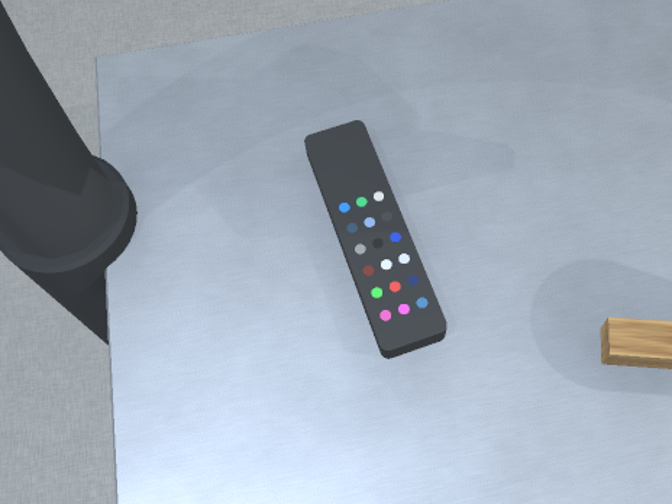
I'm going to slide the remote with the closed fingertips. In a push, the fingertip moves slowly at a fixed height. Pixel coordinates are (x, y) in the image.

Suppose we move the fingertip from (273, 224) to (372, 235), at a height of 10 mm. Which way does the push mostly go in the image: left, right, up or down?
right

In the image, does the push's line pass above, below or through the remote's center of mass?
Through it

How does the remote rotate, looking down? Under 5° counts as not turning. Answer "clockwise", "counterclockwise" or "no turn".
no turn
